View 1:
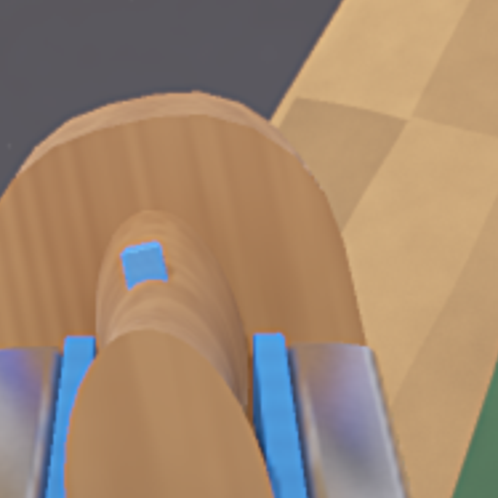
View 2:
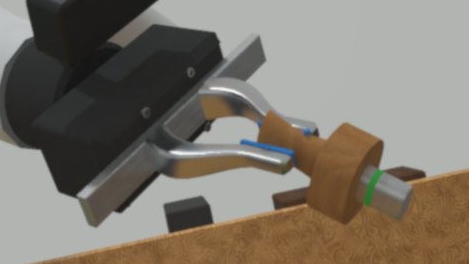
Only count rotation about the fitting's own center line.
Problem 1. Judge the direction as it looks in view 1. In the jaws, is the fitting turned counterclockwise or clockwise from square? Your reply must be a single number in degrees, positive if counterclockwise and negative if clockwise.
11
